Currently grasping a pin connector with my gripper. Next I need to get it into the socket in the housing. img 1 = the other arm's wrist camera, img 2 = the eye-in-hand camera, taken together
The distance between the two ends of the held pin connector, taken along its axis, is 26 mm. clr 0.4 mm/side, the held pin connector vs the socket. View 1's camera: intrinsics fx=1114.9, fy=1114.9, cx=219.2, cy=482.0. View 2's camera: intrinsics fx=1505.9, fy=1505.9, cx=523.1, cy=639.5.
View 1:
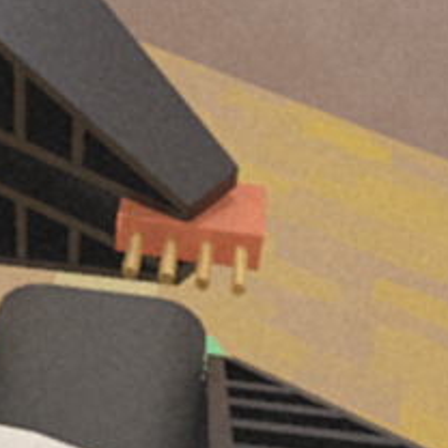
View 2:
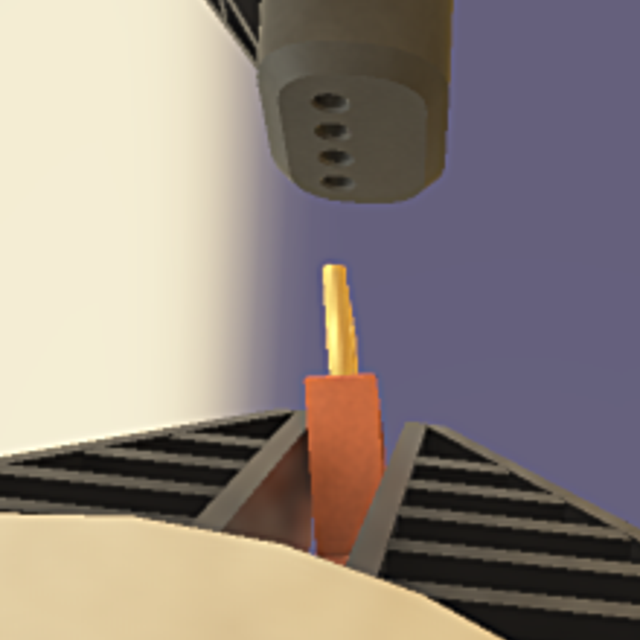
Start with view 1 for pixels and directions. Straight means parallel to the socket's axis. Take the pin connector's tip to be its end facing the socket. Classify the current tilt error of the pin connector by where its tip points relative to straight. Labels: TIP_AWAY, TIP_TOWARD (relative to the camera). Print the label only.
TIP_TOWARD

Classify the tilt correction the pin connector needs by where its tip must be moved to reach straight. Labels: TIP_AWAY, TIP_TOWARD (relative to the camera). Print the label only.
TIP_AWAY

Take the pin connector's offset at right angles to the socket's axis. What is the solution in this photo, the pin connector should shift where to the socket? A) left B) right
A

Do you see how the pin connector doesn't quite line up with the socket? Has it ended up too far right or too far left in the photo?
It's ended up too far right.
